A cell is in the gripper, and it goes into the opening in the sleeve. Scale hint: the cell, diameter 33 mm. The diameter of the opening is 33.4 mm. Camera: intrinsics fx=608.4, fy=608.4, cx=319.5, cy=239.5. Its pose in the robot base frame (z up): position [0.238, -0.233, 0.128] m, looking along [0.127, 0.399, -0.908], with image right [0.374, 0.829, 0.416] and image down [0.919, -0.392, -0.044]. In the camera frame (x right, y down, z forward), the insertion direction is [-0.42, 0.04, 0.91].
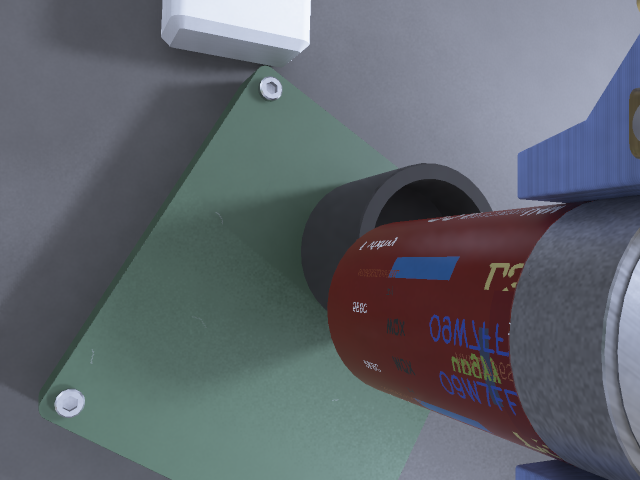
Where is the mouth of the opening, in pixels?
(434, 249)
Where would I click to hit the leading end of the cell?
(403, 306)
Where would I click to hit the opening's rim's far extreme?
(490, 251)
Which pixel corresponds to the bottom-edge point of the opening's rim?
(433, 320)
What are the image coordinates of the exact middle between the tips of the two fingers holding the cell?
(575, 329)
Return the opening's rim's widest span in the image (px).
142
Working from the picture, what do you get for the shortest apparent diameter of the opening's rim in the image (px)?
117
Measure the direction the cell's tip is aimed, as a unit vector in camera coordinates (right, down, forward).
[-0.41, 0.03, 0.91]
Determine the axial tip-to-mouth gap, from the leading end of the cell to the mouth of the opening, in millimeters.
17.9
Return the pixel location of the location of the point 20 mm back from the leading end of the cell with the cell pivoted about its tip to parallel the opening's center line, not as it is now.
(469, 313)
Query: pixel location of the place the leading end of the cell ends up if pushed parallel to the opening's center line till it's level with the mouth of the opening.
(359, 302)
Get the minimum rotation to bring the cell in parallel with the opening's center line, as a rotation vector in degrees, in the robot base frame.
[-1, 0, 0]
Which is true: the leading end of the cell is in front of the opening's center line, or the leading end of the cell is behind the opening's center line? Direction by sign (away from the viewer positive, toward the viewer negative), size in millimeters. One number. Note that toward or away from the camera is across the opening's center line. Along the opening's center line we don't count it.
-19.7
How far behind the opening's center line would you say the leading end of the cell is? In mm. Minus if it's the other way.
-19.7
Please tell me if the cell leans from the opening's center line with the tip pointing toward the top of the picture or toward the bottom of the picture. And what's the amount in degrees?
1 deg up
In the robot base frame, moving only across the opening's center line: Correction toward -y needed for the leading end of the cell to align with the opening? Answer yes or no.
No
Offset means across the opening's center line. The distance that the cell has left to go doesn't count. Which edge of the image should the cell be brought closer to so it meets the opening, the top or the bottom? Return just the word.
top
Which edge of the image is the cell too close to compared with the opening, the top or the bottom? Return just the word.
bottom
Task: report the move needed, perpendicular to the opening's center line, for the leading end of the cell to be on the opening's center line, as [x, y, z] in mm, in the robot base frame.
[-2.7, 23.0, 0.0]
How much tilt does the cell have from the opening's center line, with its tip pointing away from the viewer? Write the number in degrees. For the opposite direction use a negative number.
0
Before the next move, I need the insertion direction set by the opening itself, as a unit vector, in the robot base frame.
[0.00, 0.00, -1.00]
